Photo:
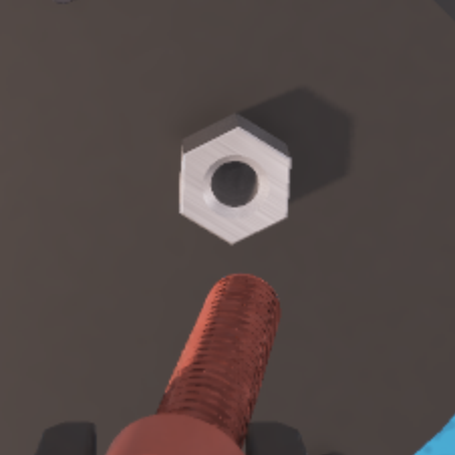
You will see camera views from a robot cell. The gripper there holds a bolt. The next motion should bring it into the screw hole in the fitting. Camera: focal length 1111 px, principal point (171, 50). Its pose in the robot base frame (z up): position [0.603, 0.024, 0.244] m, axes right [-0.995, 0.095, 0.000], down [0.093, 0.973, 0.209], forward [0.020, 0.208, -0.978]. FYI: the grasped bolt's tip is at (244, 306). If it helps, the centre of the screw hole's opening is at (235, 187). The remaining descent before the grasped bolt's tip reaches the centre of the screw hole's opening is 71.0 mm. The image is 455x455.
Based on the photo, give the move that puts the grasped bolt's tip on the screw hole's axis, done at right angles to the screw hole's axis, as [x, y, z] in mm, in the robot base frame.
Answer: [-2.1, 11.6, 0.0]
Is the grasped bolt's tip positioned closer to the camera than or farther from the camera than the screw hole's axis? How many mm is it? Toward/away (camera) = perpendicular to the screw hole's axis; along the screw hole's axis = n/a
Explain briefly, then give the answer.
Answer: Leading end at (244, 306), screw hole at (235, 187)
Gap along the axis ≈ 71.0 mm
Pushed straight in, it lands at (217, 122)
Its miss has a component of 66.6 px closer to the camera
Scale that way ≈ 5.67 px/mm
Offset = 66.6 / 5.67 = 11.7 mm
Answer: 11.7 mm closer
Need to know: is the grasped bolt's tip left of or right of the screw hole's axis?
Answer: Left
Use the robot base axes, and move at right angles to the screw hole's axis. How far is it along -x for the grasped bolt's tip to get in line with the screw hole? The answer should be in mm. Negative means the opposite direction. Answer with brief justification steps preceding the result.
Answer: Move right ≈ 1.3 mm, along [-1.00, -0.07, 0.00]
Move farther from the camera ≈ 11.8 mm, along [-0.07, 1.00, 0.00]
x: 1.3 × -1.0 + 11.8 × -0.07 = -2.1 mm
Answer: 2.1
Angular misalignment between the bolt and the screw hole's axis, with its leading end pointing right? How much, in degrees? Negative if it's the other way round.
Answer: 13
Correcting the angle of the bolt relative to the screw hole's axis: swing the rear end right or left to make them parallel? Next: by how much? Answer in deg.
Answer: 13 degrees right
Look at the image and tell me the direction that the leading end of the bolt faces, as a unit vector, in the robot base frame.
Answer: [-0.23, 0.00, -0.97]
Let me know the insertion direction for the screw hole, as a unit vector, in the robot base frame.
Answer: [0.00, 0.00, -1.00]
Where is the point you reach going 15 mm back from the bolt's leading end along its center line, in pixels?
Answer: (218, 378)
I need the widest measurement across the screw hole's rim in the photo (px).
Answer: 49
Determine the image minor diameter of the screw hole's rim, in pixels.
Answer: 46
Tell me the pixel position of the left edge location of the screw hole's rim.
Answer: (211, 190)
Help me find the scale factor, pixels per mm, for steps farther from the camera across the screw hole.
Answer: 5.6
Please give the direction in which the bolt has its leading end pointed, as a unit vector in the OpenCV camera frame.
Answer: [0.23, -0.23, 0.95]
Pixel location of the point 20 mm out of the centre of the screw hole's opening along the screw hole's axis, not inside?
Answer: (242, 230)
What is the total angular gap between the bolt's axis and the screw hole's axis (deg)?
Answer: 13
